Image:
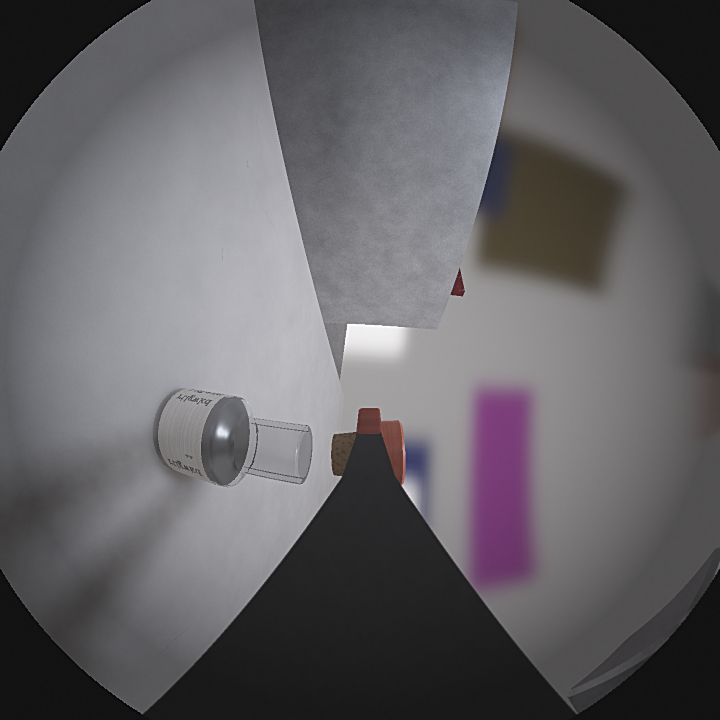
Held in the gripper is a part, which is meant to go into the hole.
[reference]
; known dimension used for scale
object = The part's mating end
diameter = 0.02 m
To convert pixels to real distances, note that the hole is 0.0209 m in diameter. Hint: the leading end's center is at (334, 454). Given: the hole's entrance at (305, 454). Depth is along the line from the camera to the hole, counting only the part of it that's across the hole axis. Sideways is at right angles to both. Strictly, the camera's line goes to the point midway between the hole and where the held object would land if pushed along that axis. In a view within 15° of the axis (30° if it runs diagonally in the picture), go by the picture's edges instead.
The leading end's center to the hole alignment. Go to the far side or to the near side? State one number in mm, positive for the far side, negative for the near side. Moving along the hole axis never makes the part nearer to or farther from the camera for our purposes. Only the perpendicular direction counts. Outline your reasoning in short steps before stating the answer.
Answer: Leading end at (334, 454), hole at (305, 454)
Gap along the axis ≈ 12.7 mm
Pushed straight in, it lands at (304, 451)
Its miss has a component of 1.0 px to the near side
Scale that way ≈ 0.59 px/mm
Offset = 1.0 / 0.59 = 1.7 mm
=> 1.7
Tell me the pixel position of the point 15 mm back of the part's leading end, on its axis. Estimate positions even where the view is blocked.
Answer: (370, 454)
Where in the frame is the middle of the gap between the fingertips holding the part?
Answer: (370, 448)
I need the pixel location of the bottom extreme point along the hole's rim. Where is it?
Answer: (302, 478)
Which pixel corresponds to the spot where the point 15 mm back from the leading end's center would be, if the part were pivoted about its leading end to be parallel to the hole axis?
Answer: (370, 458)
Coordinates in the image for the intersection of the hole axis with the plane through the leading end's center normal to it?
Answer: (334, 458)
